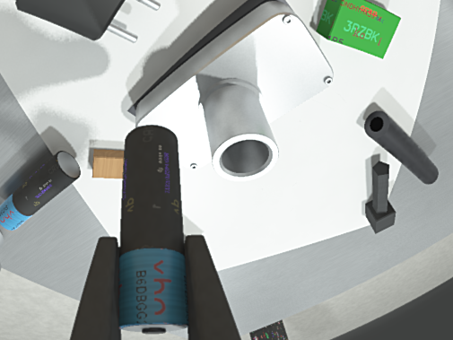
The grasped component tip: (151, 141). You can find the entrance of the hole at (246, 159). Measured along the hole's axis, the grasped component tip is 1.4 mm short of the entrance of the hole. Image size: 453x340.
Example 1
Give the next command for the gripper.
Tilt the grasped component's back end 2° to the right and 7° toward the viewer, pivoting on its tip. Move the grasped component 37 mm to the right and 19 mm away from the viewer. Then guide it straight in.

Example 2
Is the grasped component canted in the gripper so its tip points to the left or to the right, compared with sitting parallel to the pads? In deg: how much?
0°

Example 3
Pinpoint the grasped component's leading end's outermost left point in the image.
(125, 145)

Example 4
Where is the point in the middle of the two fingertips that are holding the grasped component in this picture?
(151, 246)

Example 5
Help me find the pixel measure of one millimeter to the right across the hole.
2.3

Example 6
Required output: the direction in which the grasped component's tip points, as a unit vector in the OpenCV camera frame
[-0.05, -0.91, 0.41]

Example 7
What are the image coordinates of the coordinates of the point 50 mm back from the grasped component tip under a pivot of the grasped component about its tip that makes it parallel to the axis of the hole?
(153, 257)

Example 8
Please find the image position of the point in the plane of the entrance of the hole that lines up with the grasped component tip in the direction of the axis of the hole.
(151, 139)
